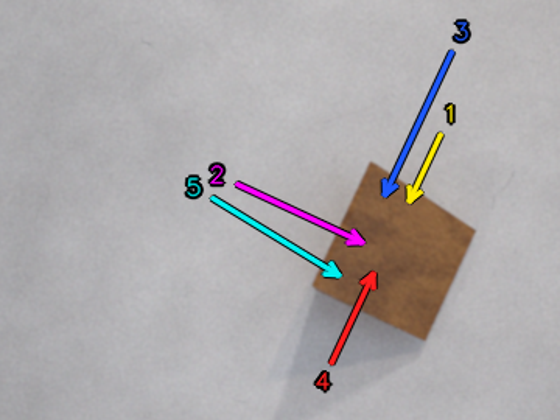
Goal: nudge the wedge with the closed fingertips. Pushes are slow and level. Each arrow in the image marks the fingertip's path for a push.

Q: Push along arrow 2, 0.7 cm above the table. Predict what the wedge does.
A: It slides along with almost no turn.

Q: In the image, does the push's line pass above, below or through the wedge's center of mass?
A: Through it

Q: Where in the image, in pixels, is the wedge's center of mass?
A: (382, 251)

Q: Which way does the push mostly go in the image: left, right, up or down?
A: right

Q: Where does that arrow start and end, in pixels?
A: From (237, 184) to (361, 242)
